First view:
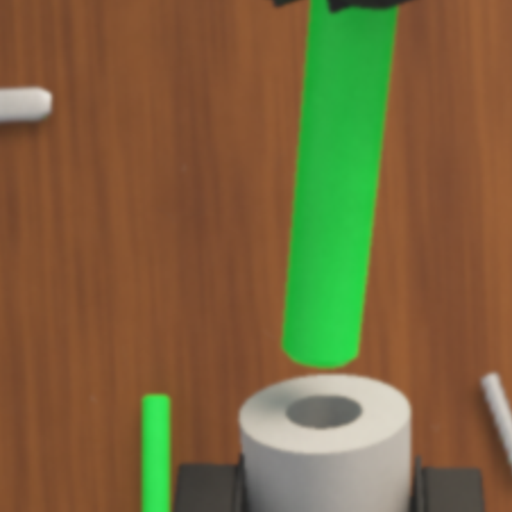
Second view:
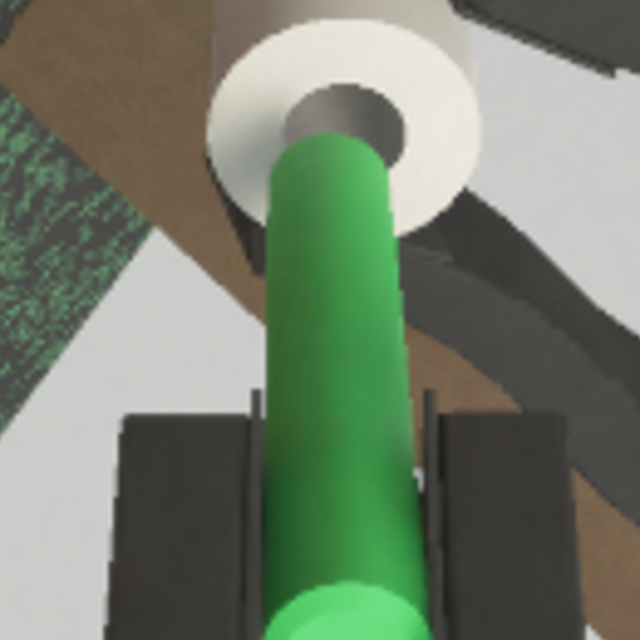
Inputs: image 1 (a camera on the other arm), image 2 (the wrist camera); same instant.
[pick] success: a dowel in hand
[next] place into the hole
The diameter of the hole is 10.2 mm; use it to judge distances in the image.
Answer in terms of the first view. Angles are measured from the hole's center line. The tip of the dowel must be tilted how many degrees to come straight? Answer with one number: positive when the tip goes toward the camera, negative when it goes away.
-5°
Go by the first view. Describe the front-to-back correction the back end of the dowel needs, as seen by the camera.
Leaning toward the camera
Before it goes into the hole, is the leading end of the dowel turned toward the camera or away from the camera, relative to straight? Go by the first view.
toward
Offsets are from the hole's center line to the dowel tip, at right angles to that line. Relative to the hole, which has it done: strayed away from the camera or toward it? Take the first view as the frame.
away
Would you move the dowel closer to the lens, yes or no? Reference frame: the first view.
Yes
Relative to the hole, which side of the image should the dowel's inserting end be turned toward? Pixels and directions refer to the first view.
Right
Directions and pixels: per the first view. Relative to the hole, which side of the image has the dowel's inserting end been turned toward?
Left
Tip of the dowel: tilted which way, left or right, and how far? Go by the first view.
8° to the left
